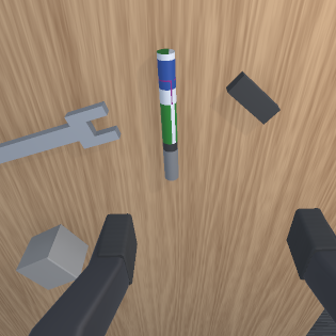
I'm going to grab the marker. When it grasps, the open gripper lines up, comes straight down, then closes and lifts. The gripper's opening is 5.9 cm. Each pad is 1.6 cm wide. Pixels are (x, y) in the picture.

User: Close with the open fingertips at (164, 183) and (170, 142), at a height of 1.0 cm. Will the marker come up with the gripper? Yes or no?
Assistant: No
